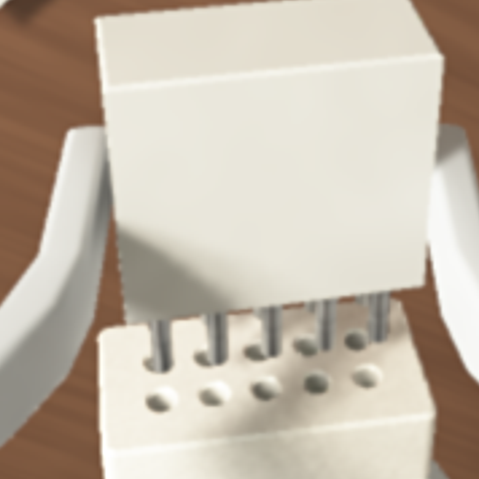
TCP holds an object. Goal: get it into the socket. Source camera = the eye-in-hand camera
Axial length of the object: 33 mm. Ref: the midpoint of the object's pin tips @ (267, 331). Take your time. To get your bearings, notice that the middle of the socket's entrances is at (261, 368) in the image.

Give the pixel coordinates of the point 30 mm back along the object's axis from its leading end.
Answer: (265, 64)
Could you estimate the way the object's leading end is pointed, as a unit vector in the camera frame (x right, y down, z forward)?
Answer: [0.00, 0.84, 0.54]
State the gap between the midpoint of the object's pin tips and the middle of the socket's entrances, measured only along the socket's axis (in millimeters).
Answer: 7.1 mm
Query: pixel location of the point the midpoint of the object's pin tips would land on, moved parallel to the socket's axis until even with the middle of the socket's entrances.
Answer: (267, 383)
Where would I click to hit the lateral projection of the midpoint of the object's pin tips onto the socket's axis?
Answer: (261, 317)
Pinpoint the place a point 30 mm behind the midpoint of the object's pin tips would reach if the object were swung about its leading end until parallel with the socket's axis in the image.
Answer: (265, 64)
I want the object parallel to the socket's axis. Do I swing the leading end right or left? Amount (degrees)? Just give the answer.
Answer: 0 degrees
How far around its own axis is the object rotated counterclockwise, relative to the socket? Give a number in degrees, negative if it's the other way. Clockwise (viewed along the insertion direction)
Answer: 2
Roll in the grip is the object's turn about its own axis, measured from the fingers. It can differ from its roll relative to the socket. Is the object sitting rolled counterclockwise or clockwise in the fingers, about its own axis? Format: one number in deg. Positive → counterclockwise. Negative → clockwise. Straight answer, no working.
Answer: 10
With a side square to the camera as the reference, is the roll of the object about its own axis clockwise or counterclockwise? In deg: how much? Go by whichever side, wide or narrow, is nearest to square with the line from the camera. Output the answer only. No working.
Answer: counterclockwise, 10 degrees
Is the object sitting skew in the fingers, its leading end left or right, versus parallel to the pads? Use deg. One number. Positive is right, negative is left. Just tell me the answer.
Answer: 0
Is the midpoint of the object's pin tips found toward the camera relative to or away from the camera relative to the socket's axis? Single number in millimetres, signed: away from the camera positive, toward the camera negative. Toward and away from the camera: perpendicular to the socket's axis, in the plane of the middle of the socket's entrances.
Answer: -1.9
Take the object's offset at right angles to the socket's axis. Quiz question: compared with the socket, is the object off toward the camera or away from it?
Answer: Toward it
